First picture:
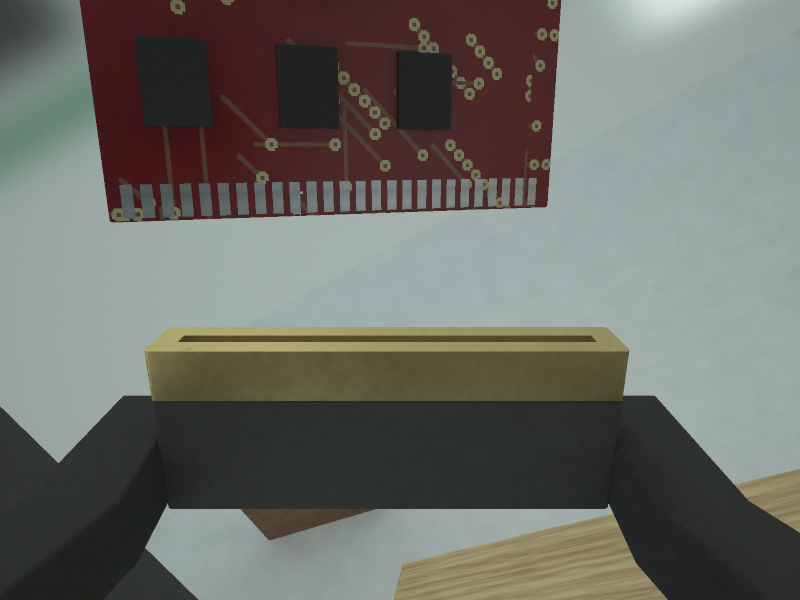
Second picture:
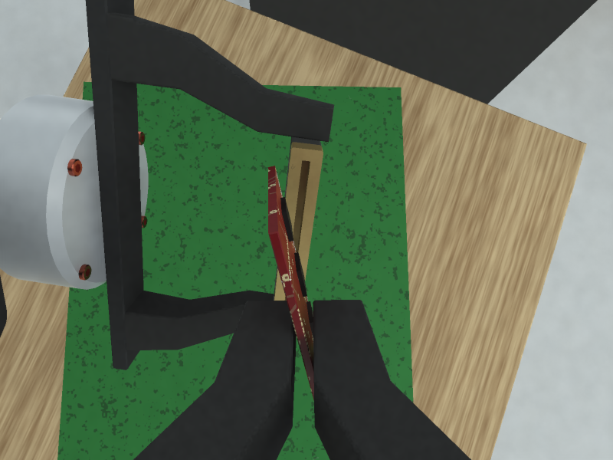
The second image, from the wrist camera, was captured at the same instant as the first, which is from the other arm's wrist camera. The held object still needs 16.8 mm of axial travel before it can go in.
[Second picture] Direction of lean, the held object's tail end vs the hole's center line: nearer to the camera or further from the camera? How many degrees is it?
0°

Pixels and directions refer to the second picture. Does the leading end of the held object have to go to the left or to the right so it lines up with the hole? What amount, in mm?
0.4 mm left

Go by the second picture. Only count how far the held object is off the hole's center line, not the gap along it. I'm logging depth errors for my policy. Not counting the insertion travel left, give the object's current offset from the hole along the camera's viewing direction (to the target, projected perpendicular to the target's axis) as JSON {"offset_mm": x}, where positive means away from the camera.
{"offset_mm": -4.0}

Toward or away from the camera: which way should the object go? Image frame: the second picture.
Away from the camera

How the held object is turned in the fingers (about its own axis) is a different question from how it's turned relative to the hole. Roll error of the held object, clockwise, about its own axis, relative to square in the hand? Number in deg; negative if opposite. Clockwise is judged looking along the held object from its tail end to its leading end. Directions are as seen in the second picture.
-11

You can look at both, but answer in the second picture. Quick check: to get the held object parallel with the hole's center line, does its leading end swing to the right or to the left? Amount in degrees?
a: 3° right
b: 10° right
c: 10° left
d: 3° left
a

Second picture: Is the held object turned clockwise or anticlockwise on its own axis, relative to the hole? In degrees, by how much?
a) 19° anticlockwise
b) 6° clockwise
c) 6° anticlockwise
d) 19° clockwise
a

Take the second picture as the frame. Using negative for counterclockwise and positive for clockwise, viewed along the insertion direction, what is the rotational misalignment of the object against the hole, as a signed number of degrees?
-19°

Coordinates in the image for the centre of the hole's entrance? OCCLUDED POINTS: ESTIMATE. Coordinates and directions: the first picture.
[387, 338]

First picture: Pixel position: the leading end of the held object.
[354, 213]

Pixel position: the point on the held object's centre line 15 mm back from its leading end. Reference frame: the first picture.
[351, 84]

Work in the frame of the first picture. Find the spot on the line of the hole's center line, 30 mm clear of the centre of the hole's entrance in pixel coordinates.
[385, 100]

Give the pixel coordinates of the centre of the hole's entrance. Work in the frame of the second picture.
[294, 250]

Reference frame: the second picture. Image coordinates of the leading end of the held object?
[296, 264]

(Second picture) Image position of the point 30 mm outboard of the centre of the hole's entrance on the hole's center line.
[295, 306]

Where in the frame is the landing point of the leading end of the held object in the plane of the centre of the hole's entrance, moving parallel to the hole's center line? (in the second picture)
[295, 237]

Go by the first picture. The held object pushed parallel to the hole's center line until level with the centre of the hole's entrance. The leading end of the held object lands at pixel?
[357, 338]

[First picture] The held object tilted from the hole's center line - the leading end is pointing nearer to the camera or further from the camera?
Nearer

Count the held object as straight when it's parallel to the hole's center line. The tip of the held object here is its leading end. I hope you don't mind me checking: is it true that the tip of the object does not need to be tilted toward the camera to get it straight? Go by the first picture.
Yes
